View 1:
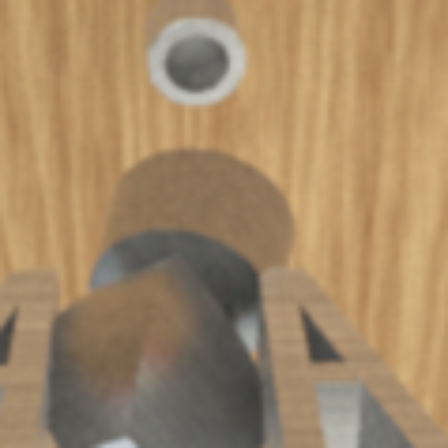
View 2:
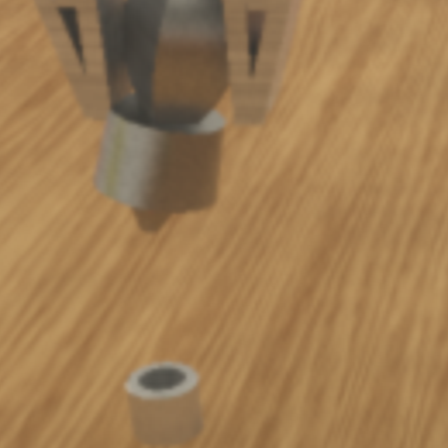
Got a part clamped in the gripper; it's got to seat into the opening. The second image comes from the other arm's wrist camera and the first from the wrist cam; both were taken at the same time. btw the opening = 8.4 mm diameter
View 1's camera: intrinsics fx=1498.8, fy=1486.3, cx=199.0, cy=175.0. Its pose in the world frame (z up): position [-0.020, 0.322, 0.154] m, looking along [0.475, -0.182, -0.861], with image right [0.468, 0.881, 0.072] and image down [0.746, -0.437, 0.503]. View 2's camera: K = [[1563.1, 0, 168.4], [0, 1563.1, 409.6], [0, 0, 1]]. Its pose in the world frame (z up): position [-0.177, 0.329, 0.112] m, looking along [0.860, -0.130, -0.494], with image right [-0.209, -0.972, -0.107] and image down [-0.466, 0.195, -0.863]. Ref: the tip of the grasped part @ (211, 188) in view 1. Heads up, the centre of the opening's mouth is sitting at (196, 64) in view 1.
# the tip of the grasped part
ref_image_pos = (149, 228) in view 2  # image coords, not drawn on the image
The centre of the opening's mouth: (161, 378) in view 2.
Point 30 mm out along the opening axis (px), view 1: (216, 182)
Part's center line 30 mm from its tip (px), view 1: (160, 367)
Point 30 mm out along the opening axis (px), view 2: (141, 219)
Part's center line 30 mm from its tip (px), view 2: (176, 52)
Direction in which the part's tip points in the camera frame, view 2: [-0.15, 0.87, 0.47]
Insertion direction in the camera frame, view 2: [0.11, 0.86, 0.49]
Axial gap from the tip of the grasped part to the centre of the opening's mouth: 27.4 mm
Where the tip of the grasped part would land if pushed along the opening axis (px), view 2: (166, 372)
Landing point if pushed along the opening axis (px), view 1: (194, 80)
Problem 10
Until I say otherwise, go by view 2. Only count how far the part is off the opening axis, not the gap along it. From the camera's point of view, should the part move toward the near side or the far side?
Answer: Toward the near side.
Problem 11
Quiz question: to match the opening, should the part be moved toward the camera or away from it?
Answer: Toward it
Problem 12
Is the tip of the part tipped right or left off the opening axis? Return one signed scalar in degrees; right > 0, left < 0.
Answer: -14.9
